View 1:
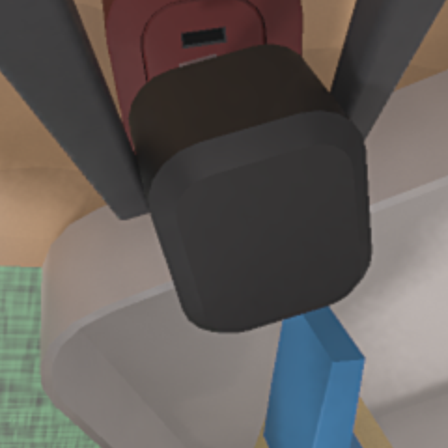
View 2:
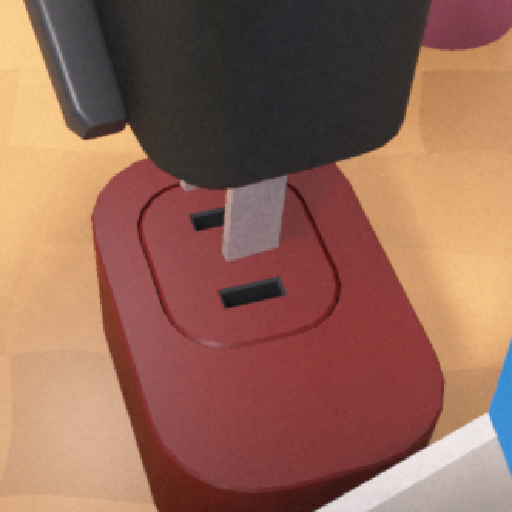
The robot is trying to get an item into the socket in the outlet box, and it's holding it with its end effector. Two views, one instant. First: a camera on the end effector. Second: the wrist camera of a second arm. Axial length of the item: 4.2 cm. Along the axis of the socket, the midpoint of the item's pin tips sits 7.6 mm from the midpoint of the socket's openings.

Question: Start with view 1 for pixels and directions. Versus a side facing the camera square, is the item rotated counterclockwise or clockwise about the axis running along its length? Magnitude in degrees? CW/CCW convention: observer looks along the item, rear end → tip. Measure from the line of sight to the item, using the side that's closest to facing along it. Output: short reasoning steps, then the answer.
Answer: Across its tip, its midline runs from x=187, y=100 to x=223, y=90
Square to the camera, that would run from x=188, y=103 to x=222, y=87
So it's rolled about 10° clockwise
Answer: 10 degrees clockwise

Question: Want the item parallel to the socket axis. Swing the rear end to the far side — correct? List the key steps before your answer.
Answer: If it were straight, the item would be seen about 34° from end-on
It's seen about 29° from end-on
Its rear end leans 34 - 29 = 5° to the near side, so its tip points to the far side
Answer: Yes

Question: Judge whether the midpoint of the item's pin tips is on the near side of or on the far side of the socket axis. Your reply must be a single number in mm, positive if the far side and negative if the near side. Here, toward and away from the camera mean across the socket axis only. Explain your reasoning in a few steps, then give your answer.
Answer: View 1: tip at x=205, y=95, socket at x=206, y=69
View 2: tip at x=227, y=217, socket at x=236, y=253
Let g be the gap along the axis, d the offset away from view 1's camera, and s the offset to the right in view 1
s ≈ -1.5 mm
In view 1 it looks 4.0 mm out along the axis: 0.53 g + 0.85 d + 0.01 s = 4.0
In view 2 it looks 4.2 mm out along the axis: 0.64 g - 0.67 d + 0.38 s = 4.2
Solving: g = 7.5 mm, d = 0.0 mm
Answer: 0.0

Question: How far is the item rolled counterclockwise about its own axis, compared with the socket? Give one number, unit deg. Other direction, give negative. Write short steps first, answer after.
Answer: Across its tip, its midline runs from x=187, y=100 to x=223, y=90
Matched to the socket, that would run from x=187, y=98 to x=223, y=92
So it's rolled about 6° counterclockwise
Answer: 6

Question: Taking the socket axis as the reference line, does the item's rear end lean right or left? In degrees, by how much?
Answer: 4 degrees right

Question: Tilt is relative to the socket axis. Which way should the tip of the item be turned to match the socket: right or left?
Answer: Right
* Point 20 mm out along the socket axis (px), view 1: x=227, y=135
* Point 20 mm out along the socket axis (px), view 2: x=243, y=135
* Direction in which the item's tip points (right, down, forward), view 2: [0.02, 0.63, 0.77]
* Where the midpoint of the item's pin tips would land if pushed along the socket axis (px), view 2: x=225, y=258
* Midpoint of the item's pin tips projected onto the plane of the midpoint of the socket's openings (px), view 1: x=198, y=72

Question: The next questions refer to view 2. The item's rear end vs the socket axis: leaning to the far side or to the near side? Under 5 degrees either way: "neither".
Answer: Far side

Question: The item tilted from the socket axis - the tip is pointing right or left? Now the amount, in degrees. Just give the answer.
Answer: 1 degree left

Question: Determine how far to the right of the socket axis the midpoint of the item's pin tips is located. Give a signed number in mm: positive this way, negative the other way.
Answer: -1.3

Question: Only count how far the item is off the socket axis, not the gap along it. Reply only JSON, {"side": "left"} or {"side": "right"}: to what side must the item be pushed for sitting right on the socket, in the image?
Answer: {"side": "right"}
